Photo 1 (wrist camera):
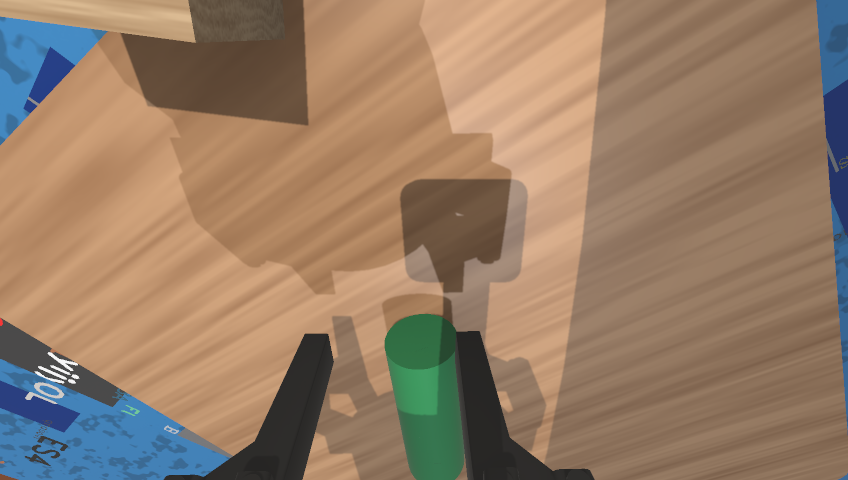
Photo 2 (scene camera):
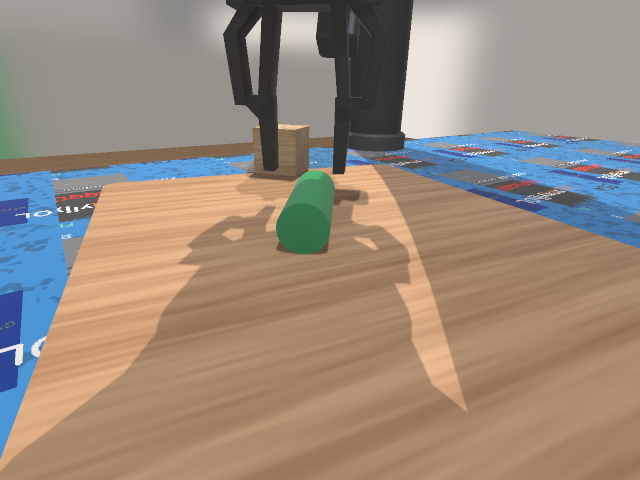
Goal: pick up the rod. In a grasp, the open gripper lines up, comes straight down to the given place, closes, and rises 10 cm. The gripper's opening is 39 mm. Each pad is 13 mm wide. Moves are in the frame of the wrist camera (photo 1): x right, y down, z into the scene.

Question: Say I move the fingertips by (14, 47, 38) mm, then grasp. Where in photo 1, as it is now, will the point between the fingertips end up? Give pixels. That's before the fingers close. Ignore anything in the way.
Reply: (433, 432)

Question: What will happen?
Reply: It's held firmly, and lifts cleanly.

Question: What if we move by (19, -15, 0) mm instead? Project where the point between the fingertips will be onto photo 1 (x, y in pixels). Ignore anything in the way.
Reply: (453, 298)
